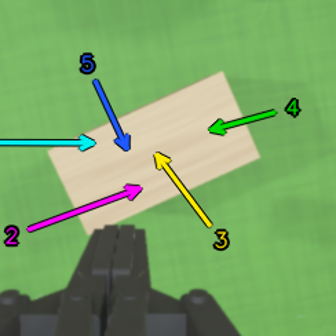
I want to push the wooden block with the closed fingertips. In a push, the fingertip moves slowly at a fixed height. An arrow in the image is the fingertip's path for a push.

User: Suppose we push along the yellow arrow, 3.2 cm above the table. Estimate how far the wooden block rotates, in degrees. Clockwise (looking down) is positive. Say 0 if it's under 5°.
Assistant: 0
